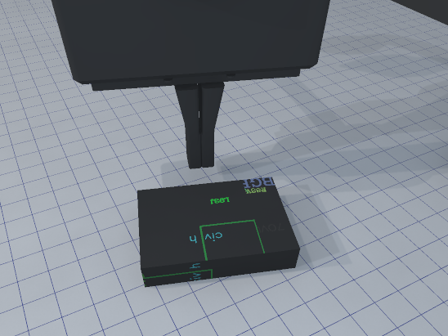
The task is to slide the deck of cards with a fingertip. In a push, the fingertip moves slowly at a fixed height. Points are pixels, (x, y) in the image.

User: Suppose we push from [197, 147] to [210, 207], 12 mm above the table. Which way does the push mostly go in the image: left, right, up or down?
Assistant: down

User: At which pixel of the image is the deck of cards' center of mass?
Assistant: [213, 227]

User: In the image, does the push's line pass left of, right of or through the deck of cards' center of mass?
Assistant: Through it

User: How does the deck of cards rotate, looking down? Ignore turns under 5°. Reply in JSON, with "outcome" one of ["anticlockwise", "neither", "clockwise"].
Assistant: {"outcome": "neither"}
